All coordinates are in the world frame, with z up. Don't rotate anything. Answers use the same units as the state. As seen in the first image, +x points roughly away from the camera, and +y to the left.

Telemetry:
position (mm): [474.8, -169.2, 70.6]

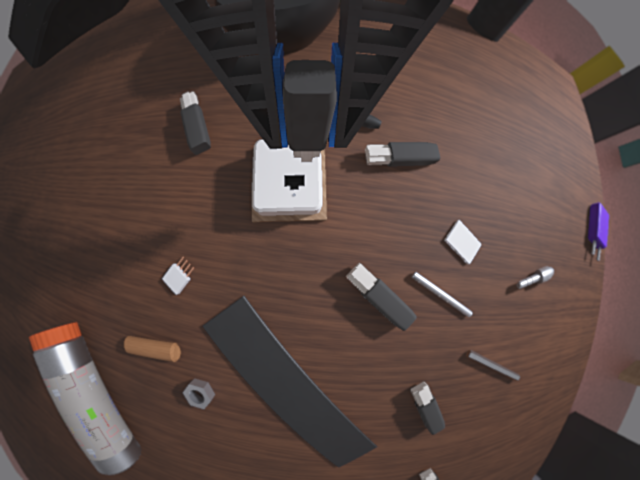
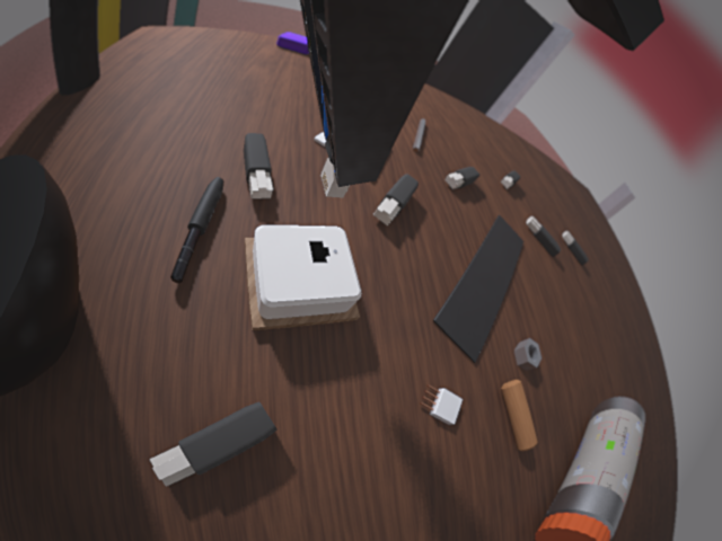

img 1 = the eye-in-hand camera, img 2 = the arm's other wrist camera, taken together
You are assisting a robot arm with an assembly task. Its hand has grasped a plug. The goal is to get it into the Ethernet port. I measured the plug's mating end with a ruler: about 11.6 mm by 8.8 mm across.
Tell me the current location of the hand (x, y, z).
[474.8, -169.2, 70.6]

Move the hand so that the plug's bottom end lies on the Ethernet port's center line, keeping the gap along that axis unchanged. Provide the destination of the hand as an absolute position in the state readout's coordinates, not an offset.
[471.6, -161.9, 70.6]
